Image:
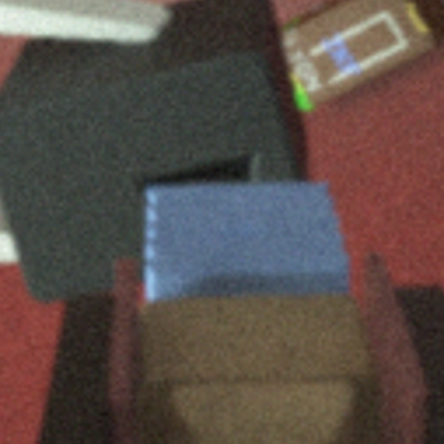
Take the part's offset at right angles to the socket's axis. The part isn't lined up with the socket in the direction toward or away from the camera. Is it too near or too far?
Too near
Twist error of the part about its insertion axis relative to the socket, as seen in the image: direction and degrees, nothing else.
clockwise 14°
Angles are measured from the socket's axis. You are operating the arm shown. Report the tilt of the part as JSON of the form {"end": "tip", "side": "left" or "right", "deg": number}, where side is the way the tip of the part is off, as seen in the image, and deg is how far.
{"end": "tip", "side": "left", "deg": 4}
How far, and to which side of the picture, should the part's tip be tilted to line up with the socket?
4° to the right
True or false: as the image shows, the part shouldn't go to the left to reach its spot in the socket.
False
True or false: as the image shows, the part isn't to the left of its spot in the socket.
True
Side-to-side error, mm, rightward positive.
4.1 mm
